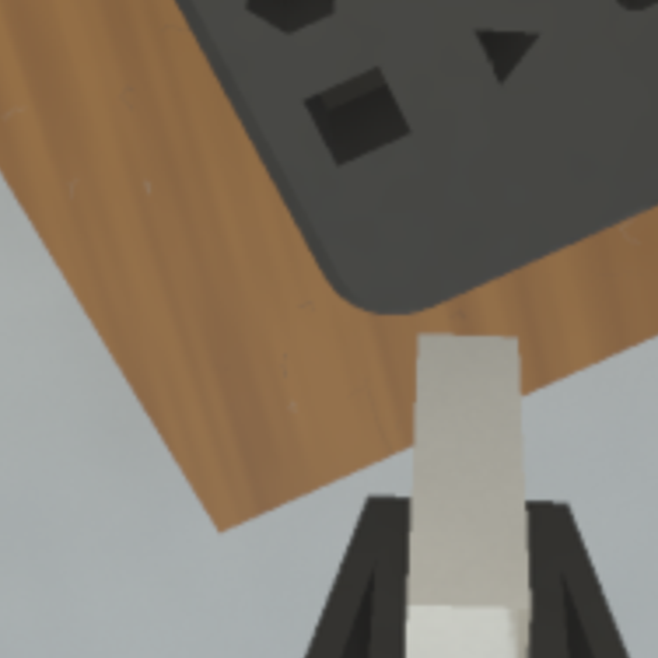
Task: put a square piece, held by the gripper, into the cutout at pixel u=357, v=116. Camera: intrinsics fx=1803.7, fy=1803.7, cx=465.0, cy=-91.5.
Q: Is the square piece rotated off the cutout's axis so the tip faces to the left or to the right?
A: Right
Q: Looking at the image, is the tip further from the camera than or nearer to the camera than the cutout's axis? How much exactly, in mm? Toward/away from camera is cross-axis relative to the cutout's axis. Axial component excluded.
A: Further, 3.4 mm
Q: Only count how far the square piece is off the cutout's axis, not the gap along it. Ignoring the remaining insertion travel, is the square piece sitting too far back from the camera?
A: Yes.
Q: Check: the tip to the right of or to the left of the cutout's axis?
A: Right
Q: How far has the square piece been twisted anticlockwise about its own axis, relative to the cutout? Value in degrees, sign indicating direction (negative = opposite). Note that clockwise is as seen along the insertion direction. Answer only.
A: -25
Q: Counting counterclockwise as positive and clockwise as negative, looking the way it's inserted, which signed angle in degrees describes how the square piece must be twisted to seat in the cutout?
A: 25°
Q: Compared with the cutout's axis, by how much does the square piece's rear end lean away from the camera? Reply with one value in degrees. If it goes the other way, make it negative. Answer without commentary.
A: +2
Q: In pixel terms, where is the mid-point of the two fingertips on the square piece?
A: [465, 543]
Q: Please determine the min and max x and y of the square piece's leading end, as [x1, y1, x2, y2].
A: [415, 333, 518, 418]
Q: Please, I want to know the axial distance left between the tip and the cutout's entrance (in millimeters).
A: 42.1 mm
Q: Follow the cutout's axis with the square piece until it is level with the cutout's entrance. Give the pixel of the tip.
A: [408, 136]
